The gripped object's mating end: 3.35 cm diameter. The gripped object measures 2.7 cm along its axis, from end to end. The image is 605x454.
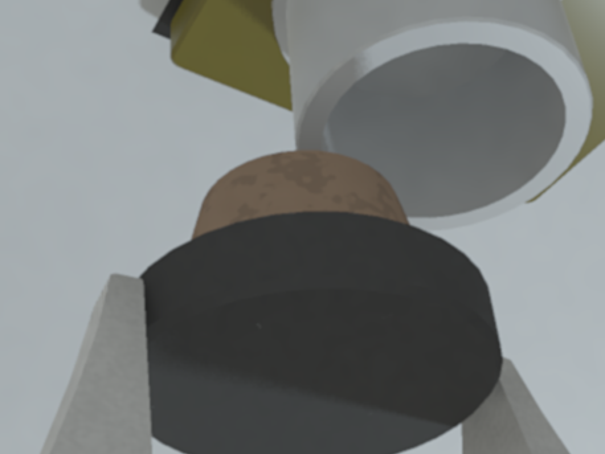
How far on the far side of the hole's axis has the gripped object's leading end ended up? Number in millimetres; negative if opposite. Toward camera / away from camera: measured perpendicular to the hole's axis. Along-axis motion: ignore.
4.5
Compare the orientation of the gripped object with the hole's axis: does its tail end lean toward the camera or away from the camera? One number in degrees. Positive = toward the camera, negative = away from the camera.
0
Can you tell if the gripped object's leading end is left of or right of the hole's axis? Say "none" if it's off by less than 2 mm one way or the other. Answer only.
Left
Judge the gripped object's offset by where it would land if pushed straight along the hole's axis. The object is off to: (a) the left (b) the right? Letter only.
a
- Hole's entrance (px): (443, 140)
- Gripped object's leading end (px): (300, 219)
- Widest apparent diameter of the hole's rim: 247 px
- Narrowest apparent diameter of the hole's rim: 169 px
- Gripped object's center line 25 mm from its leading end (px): (311, 377)
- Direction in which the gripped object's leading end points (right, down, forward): [-0.09, -0.82, 0.56]
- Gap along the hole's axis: 6.9 mm
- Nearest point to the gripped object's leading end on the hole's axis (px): (451, 177)
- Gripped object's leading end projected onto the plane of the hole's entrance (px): (297, 182)
